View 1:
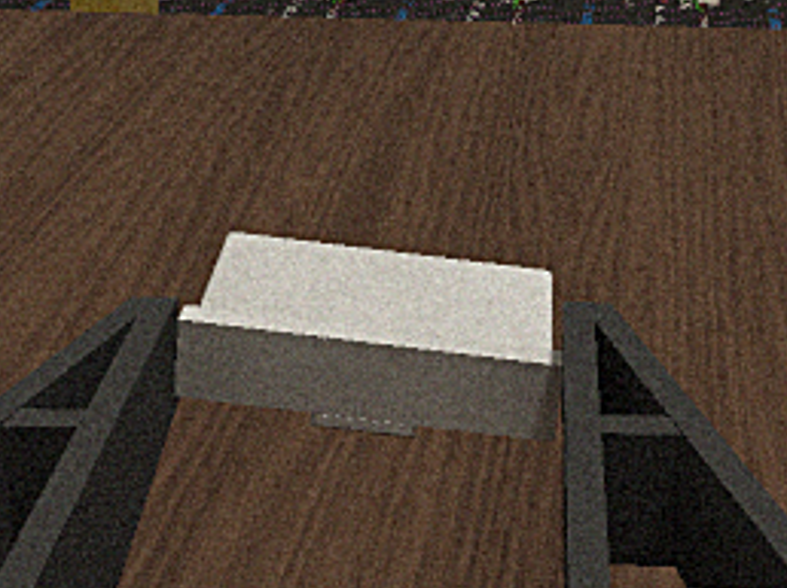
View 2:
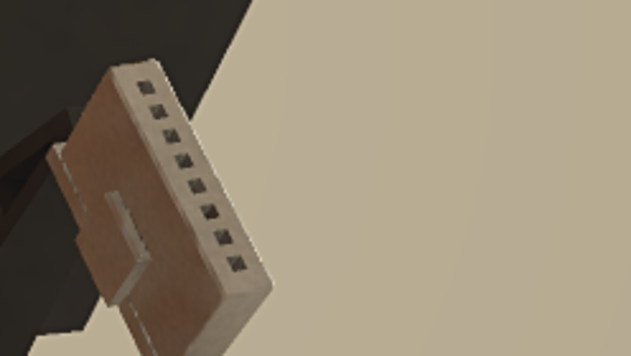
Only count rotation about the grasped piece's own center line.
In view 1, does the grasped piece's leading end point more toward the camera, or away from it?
away
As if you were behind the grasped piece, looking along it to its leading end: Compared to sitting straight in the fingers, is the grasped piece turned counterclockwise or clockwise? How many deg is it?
7° clockwise
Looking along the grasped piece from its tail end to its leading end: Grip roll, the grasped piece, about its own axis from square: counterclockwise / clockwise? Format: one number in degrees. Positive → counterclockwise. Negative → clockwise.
-7
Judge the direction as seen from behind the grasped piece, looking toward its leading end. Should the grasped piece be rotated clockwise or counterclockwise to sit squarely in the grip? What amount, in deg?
7° counterclockwise
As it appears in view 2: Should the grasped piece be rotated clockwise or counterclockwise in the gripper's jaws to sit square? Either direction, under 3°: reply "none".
clockwise
